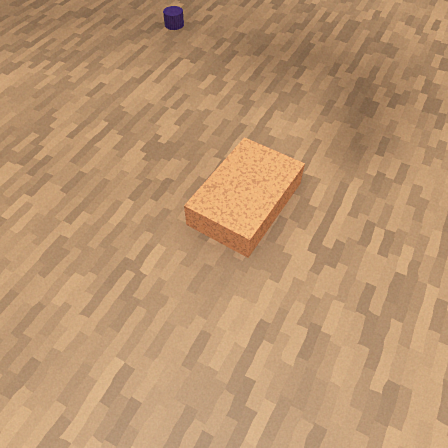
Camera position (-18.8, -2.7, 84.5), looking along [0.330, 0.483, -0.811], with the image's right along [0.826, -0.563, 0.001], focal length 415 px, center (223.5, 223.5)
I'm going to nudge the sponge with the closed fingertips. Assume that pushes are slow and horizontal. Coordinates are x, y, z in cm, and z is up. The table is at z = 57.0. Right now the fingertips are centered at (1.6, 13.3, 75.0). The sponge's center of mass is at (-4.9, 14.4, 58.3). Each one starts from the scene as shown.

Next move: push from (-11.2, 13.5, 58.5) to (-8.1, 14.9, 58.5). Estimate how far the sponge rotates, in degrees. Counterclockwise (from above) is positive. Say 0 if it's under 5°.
-9

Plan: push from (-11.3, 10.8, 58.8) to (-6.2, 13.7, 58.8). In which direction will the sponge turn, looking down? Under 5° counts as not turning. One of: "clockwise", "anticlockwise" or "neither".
neither
